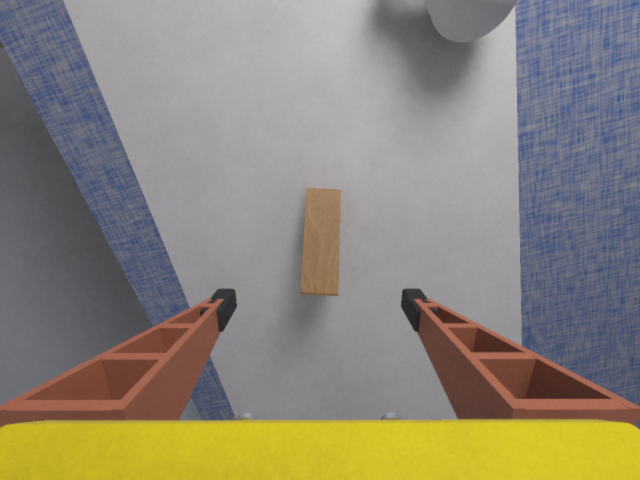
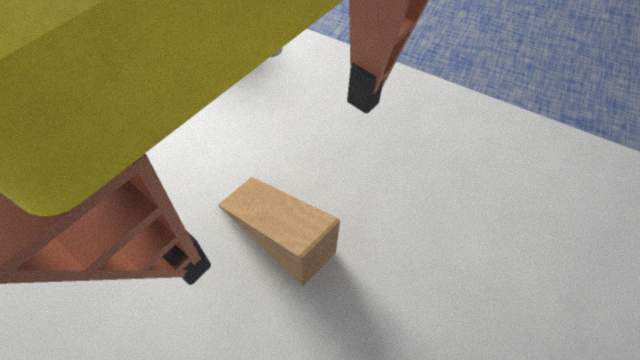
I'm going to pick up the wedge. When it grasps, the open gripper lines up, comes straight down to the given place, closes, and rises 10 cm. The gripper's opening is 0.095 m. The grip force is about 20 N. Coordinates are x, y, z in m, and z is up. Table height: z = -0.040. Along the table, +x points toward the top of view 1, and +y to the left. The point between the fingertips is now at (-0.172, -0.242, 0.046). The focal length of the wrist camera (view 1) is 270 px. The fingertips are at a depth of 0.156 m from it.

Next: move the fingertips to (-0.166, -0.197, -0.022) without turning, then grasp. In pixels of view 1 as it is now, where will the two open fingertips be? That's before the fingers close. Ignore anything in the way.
(204, 249) and (321, 249)

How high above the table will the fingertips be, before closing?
0.018 m

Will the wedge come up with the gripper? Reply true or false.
false
